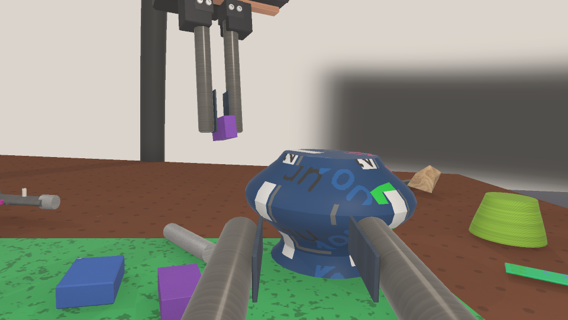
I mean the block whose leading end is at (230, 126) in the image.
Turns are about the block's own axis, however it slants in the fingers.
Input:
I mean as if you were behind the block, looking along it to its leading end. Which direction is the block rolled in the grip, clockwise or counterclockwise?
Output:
clockwise
